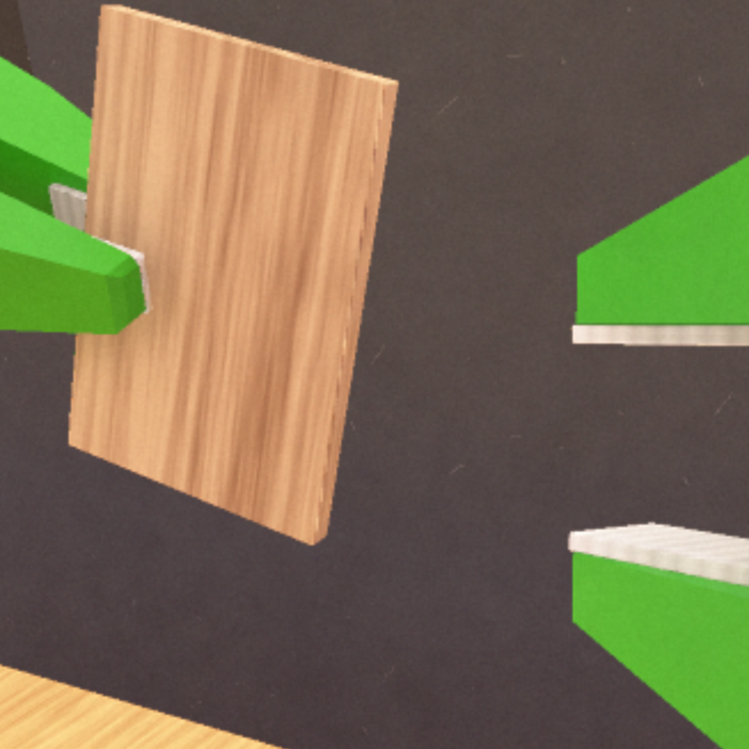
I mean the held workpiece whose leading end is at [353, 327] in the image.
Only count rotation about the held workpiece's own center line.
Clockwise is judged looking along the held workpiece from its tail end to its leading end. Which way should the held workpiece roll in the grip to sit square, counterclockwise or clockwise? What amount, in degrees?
Clockwise, 19 degrees
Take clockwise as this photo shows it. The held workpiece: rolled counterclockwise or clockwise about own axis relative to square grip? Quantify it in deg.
Clockwise, 19 degrees
